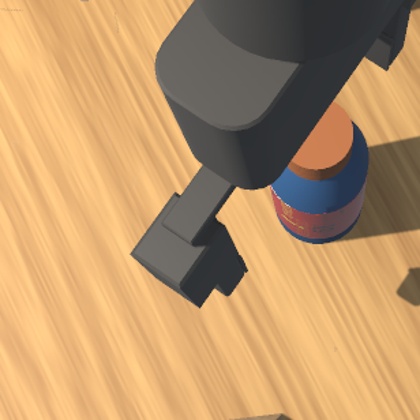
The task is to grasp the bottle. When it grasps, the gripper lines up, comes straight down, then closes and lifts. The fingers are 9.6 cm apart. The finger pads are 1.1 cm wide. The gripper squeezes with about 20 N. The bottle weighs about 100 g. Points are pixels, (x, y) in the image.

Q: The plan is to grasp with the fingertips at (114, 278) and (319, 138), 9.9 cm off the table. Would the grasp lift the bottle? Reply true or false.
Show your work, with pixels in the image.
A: Way in: a finger hits the bottle at (348, 114).
Answer: false
